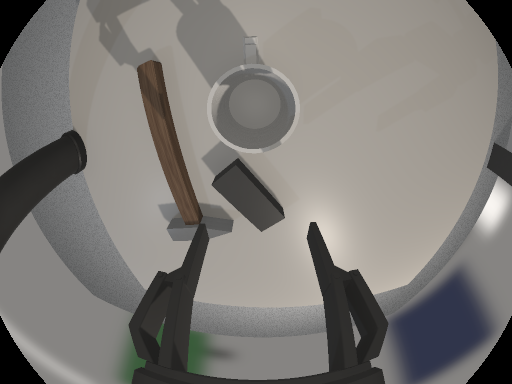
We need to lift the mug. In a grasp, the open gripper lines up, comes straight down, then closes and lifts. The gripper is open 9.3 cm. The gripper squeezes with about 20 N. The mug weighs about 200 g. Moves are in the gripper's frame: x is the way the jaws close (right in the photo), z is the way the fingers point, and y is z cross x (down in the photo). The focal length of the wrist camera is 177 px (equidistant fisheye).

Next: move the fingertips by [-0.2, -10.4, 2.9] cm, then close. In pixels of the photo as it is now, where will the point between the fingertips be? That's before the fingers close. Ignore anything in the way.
[252, 105]

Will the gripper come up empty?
No

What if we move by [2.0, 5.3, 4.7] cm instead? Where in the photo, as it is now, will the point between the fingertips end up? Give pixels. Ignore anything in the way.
[273, 235]

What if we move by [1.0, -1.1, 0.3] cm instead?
[268, 220]
